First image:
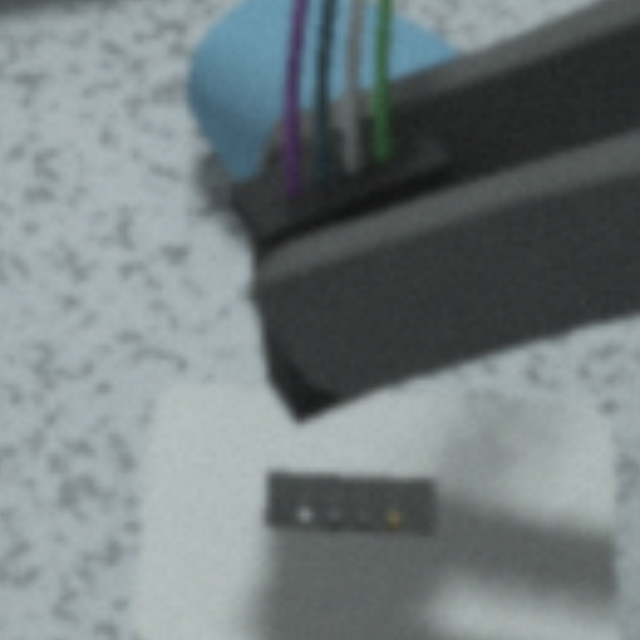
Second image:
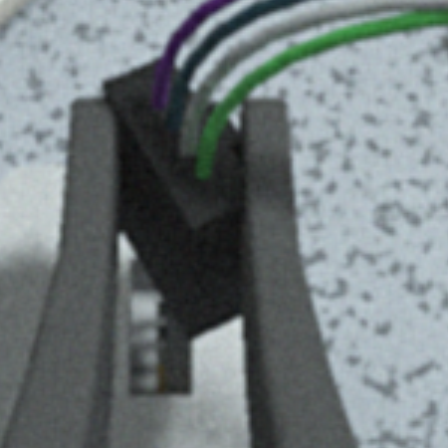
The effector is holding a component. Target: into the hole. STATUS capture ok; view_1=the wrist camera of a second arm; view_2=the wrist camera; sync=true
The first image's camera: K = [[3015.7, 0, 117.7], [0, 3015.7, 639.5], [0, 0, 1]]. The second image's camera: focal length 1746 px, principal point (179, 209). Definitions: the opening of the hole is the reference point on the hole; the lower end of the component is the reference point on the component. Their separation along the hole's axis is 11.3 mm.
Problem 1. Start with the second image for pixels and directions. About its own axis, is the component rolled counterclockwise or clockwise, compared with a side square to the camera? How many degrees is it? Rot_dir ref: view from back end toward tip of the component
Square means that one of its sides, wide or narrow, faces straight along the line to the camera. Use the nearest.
counterclockwise, 29 deg
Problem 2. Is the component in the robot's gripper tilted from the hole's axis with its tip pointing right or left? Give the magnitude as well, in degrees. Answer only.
0 deg
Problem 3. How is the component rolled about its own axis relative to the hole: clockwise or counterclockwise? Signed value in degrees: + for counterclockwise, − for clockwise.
28
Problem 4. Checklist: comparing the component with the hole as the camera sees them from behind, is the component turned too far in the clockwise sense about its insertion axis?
No
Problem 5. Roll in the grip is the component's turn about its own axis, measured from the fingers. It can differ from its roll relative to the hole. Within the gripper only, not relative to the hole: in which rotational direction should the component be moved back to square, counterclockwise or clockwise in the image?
Clockwise
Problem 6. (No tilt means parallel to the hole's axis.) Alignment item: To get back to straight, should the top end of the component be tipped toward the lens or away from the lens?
The top end should be tipped 6° toward the lens.
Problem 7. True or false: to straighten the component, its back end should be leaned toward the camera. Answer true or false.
true
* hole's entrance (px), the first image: (350, 502)
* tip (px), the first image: (357, 375)
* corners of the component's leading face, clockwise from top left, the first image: (267, 384), (417, 322), (448, 365), (297, 429)
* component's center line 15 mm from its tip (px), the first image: (342, 211)
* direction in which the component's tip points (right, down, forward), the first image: [0.13, 0.60, 0.79]
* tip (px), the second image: (179, 272)
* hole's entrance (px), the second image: (160, 325)
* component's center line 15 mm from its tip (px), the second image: (180, 164)
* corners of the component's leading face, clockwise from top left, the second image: (117, 227), (170, 202), (242, 318), (188, 344)
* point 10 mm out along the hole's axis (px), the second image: (159, 279)
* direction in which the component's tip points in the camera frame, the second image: [0.00, 0.50, 0.86]
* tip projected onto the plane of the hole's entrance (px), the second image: (178, 325)
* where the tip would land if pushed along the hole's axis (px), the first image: (350, 486)
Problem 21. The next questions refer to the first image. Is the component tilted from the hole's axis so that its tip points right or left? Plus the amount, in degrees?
right, 6 deg
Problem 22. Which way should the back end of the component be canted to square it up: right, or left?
It should be canted right.
